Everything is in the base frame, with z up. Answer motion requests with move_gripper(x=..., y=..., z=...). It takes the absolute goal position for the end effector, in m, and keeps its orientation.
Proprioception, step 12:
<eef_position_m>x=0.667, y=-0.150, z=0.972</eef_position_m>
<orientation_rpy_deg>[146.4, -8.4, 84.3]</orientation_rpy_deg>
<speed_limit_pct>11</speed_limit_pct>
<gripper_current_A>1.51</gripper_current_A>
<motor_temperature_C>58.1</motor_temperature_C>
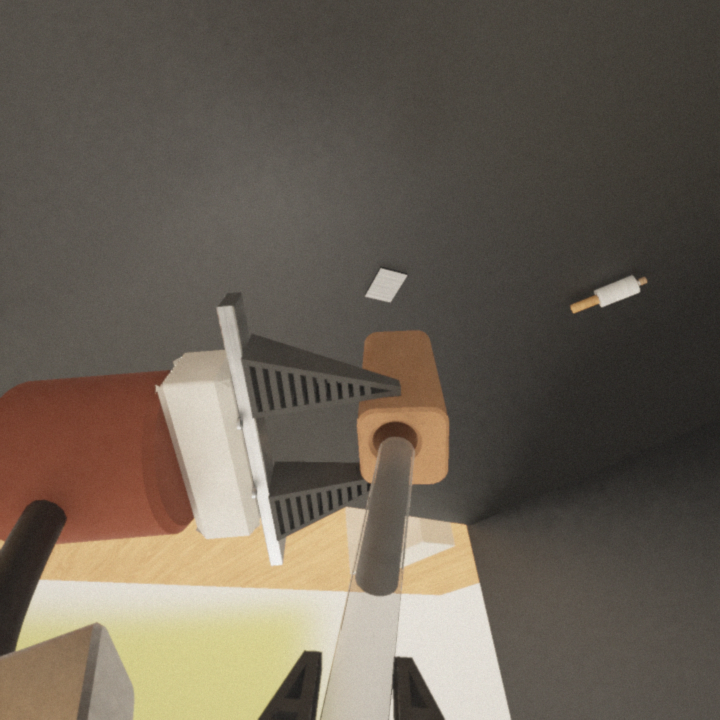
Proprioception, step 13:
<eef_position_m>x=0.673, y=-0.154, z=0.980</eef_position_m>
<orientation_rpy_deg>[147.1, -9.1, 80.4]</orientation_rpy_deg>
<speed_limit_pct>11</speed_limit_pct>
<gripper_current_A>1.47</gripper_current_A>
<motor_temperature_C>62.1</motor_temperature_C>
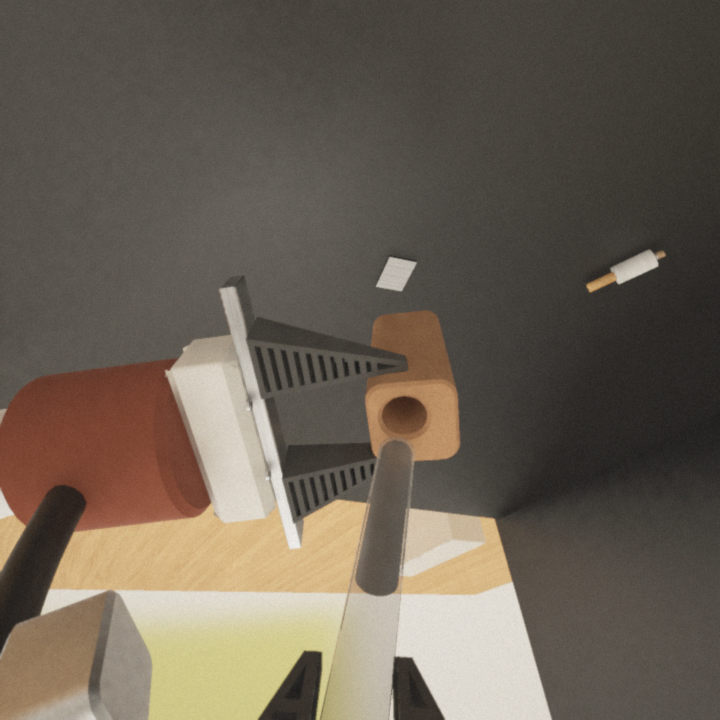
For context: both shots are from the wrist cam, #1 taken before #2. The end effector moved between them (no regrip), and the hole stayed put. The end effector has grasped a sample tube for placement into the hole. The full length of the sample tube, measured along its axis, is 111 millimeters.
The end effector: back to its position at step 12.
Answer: move_gripper(x=0.667, y=-0.150, z=0.972)

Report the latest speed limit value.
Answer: 11%
